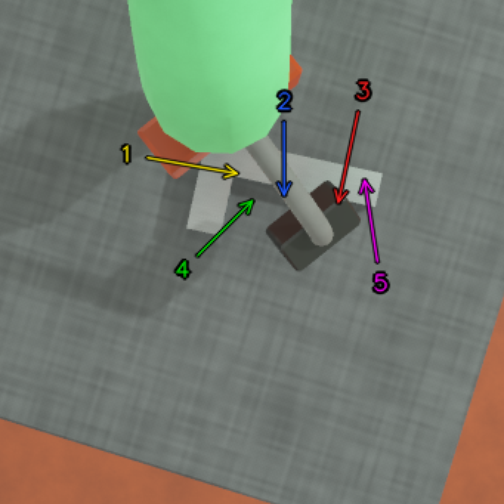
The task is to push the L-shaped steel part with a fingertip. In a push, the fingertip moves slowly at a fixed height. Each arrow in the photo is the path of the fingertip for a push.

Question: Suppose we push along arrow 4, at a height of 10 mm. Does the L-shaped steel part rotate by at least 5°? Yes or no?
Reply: No
